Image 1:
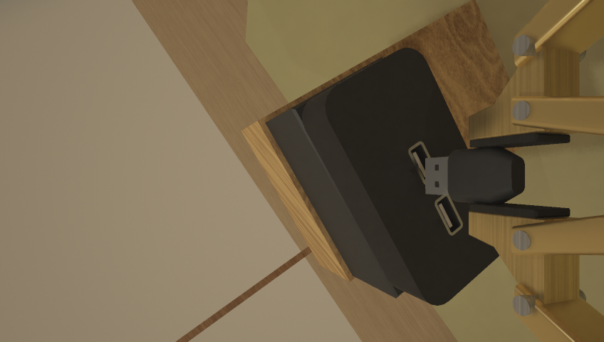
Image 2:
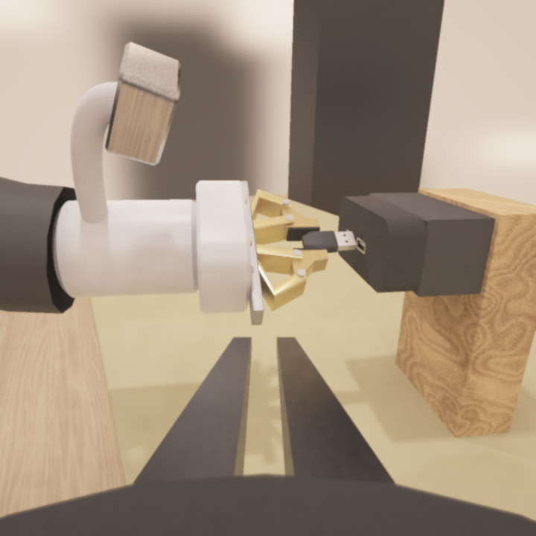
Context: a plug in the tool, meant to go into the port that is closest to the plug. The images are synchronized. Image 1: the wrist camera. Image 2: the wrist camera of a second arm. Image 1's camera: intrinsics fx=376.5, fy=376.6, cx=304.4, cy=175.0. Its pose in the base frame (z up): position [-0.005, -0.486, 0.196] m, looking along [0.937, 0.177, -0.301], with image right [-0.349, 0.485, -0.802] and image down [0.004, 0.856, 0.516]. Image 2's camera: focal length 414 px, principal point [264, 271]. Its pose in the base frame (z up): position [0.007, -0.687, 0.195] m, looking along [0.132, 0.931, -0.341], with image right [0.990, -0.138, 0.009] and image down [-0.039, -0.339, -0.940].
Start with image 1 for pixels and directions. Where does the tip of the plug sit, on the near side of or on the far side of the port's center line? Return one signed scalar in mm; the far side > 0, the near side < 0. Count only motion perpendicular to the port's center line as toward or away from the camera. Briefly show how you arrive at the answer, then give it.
Image 1: leading end at [430, 176], port at [423, 163]
Image 2: leading end at [353, 240], port at [360, 245]
Let g be the gap along the axis, d the offset away from image 1's camera, and s the offset downward in image 1
s ≈ 4.4 mm
In image 1 it looks 1.9 mm out along the axis: 0.62 g + 0.79 d - 0.02 s = 1.9
In image 2 it looks 4.4 mm out along the axis: 0.93 g + 0.26 d + 0.25 s = 4.4
Solving: g = 3.6 mm, d = -0.3 mm
So: -0.3

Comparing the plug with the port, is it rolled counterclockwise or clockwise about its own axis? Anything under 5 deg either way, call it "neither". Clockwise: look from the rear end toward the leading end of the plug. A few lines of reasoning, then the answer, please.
Across its leading end, its midline runs from [430, 158] to [430, 193]
Matched to the port, that would run from [422, 160] to [437, 191]
So it's rolled about 31° clockwise
So: clockwise

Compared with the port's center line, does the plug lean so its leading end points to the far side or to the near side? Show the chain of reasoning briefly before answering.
Leading end at [430, 176]
30 mm back along its center line: [509, 175]
If it were straight, that would be at [506, 175]
The difference has a component of 3.0 px to the far side
At about 2.86 px/mm, that's 3.0 / 2.86 = 1.0 mm
Its rear end leans asin(1.0 / 30) = 2° that way, so its leading end points to the near side
So: near side
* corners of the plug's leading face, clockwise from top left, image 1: [424, 158], [435, 158], [435, 193], [424, 194]
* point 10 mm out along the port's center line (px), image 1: [443, 162]
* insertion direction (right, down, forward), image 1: [-0.35, 0.00, 0.94]
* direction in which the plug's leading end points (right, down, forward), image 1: [-0.38, 0.01, 0.92]
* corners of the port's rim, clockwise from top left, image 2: [357, 238], [364, 244], [364, 252], [357, 246]
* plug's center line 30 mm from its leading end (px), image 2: [307, 243]
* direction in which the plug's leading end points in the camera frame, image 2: [0.99, -0.06, 0.11]
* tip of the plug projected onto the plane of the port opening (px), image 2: [359, 240]
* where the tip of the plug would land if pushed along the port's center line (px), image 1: [423, 176]

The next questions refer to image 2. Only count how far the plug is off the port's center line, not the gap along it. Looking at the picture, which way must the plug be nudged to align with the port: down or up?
Down

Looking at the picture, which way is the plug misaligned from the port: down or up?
Up
